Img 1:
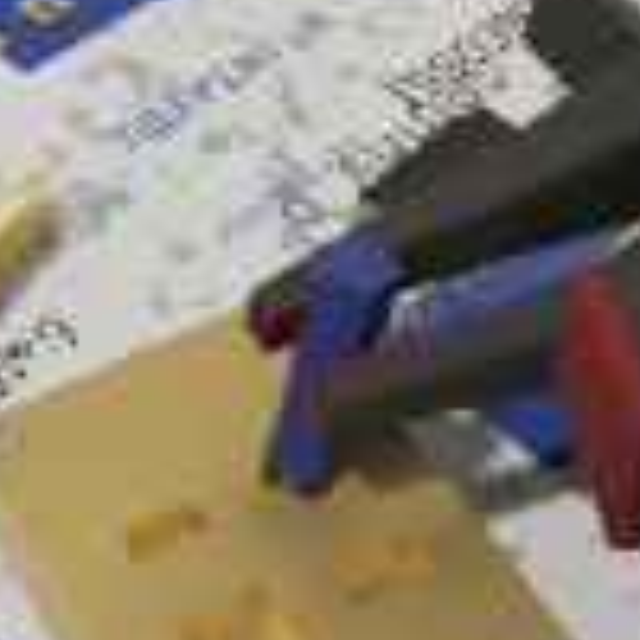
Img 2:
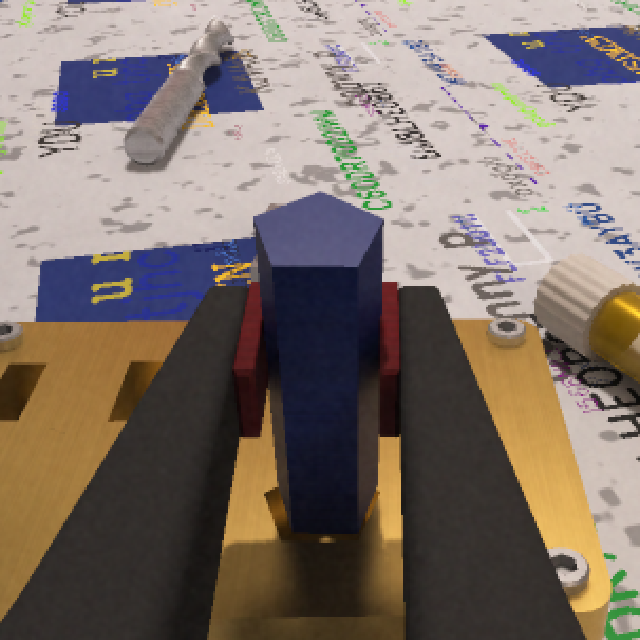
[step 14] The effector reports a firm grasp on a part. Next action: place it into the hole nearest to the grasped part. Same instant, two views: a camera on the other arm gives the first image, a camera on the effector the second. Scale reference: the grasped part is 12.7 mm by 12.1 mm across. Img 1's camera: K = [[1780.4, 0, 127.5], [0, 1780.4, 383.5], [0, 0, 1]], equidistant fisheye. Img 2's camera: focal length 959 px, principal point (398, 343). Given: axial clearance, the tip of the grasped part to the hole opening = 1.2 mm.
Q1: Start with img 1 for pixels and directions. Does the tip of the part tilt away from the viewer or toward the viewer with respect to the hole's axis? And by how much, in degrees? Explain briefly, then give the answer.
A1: If it were straight, the part would be seen about 37° from end-on
It's seen about 45° from end-on
Its rear end leans 45 - 37 = 8° away from the viewer, so its tip points toward the viewer
So: 8 degrees toward
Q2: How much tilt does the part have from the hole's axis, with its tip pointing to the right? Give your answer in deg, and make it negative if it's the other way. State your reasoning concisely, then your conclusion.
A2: Tip at (301, 455)
30 mm back along its center line: (342, 318)
If it were straight, that would be at (311, 332)
The difference has a component of 29.1 px to the right
At about 6.81 px/mm, that's 29.1 / 6.81 = 4.3 mm
Its rear end leans asin(4.3 / 30) = 8° that way, so its tip points to the left
So: -8
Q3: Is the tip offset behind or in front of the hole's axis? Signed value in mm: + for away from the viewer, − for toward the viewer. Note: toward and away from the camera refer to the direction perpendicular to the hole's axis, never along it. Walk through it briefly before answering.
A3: Img 1: tip at (301, 455), hole at (303, 463)
Img 2: tip at (327, 497), hole at (321, 505)
Let g be the gap along the axis, d the offset away from img 1's camera, and s the offset to the right in img 1
s ≈ -0.5 mm
In img 1 it looks 1.2 mm out along the axis: 0.6 g + 0.8 d = 1.2
In img 2 it looks 0.9 mm out along the axis: 0.75 g - 0.43 d - 0.51 s = 0.9
Solving: g = 1.2 mm, d = 0.6 mm
So: +0.6
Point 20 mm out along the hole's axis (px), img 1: (310, 384)
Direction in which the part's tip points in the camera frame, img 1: [-0.13, 0.70, 0.70]
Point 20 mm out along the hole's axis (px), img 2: (315, 372)
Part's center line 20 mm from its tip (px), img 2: (323, 384)
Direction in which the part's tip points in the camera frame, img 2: [-0.03, 0.73, 0.68]
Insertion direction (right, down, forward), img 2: [-0.01, 0.85, 0.53]
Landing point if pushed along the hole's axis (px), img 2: (327, 505)
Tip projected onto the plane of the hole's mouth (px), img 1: (301, 460)
